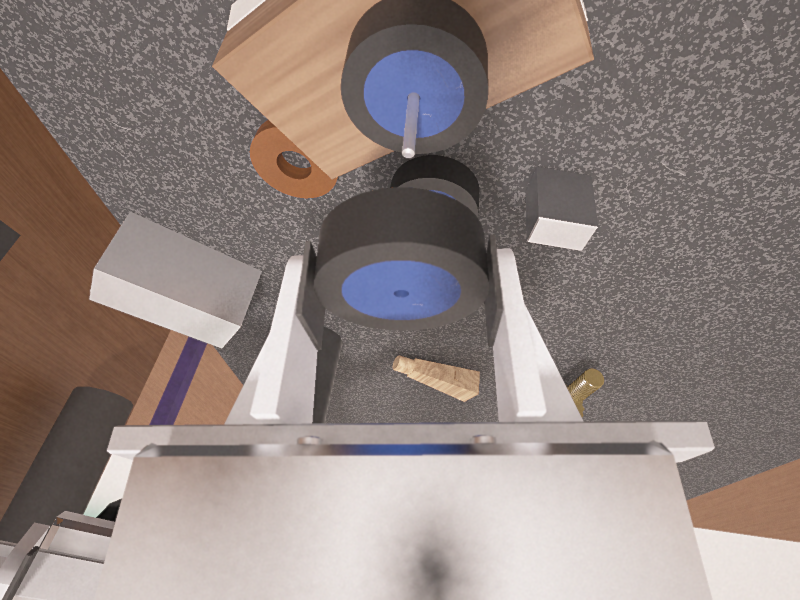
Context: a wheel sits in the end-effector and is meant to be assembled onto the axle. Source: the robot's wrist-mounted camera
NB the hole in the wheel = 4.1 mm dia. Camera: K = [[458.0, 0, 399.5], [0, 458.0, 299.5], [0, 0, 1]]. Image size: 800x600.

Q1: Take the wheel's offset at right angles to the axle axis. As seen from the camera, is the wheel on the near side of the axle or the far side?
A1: far

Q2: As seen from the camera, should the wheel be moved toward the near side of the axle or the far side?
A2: near

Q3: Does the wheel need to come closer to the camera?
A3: Yes.

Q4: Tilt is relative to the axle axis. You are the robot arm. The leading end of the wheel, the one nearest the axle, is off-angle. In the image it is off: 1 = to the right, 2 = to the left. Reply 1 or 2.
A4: 2

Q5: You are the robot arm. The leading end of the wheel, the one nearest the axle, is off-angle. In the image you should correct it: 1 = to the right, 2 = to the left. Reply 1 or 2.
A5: 1

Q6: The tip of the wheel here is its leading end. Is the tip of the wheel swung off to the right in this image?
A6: No.
